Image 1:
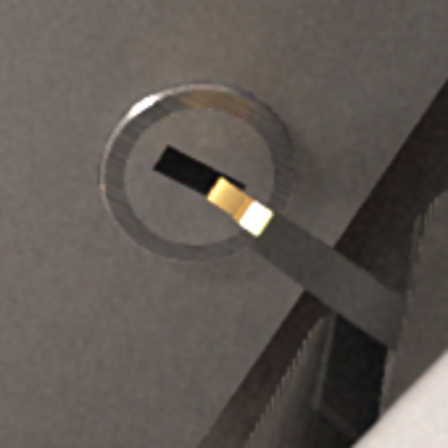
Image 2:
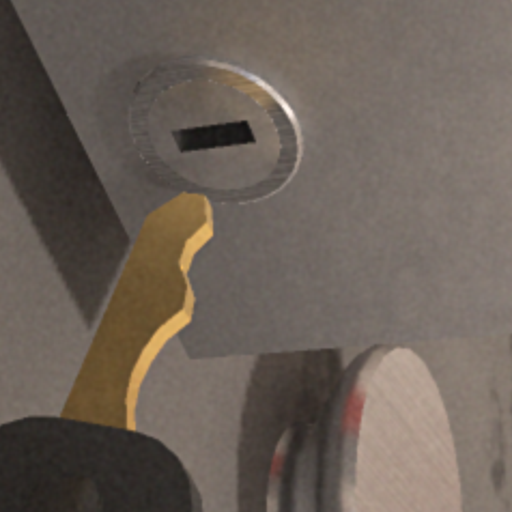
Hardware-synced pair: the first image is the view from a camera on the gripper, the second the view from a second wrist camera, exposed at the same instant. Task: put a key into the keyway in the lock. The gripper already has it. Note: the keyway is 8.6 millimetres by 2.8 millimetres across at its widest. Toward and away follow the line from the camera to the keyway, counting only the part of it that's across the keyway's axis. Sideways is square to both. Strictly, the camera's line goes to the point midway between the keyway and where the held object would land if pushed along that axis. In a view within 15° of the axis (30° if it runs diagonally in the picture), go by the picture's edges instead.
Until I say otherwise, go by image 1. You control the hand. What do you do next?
Swing the key's back end 17° left and 3° away from the camera, pivoting on its leading end. Twist it 7° counterclockwise, as seen from its back end. Move the key 1.7 mm left and 1.3 mm away from the camera. Then push it straight in.
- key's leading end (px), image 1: (223, 193)
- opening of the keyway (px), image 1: (200, 177)
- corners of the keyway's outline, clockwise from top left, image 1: (167, 144), (247, 185), (231, 209), (152, 169)
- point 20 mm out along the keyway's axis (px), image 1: (223, 273)
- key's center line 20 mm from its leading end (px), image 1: (318, 261)
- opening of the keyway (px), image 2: (213, 136)
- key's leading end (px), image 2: (197, 200)
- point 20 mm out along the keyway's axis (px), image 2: (152, 272)
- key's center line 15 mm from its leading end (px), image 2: (141, 334)
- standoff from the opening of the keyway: 7.4 mm
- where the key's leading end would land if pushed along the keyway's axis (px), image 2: (217, 152)
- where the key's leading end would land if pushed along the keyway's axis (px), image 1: (214, 160)

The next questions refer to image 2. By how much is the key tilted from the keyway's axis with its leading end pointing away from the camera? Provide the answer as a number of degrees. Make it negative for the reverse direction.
-17

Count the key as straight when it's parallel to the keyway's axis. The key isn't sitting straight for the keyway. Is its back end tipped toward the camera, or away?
Away
